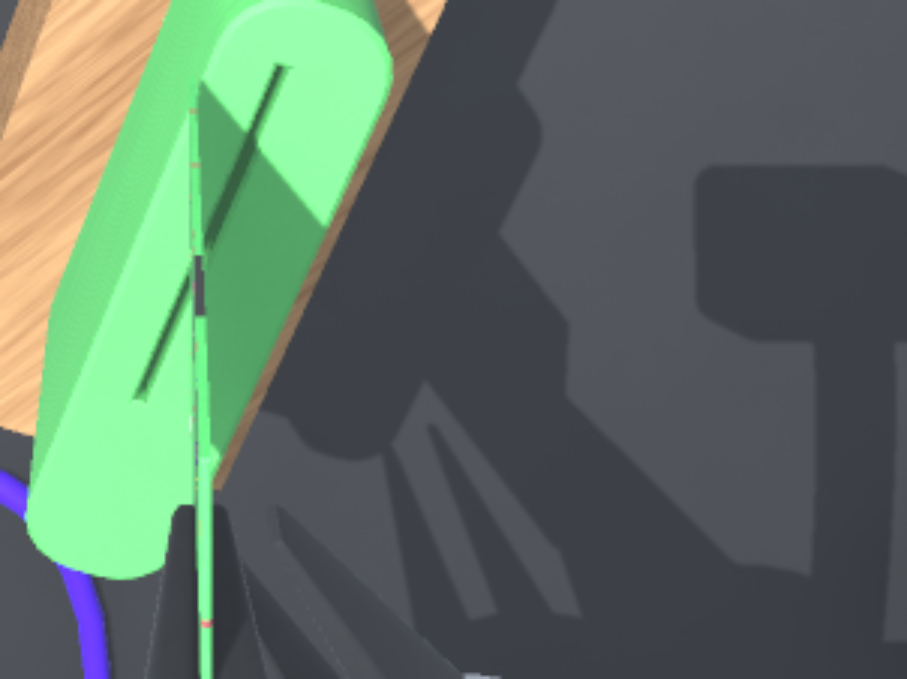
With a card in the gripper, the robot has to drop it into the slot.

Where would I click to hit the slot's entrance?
x=209, y=242
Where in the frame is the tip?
x=193, y=268
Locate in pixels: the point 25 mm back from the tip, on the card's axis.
x=196, y=366
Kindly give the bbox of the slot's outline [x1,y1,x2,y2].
[136, 70, 288, 401]
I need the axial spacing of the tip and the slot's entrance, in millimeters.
4.5 mm
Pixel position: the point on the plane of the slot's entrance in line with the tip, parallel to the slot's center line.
x=193, y=250
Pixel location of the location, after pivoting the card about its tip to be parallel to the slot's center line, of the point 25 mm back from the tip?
x=196, y=383
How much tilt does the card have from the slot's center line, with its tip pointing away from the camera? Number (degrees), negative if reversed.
+5
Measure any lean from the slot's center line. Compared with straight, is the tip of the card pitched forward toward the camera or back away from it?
The tip is pitched back away from the camera.
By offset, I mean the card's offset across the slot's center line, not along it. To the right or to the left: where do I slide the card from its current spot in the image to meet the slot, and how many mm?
To the right, 2.2 mm
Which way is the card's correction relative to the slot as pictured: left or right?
Right
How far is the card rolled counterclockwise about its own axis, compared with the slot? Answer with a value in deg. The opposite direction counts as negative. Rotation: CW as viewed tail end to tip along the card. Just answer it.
+21
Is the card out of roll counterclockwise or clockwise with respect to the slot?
Counterclockwise
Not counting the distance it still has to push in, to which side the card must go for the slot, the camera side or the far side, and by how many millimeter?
To the camera side, 1.1 mm.
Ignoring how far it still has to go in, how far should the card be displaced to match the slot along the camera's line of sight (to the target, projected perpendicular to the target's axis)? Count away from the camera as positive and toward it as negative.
-1.1 mm
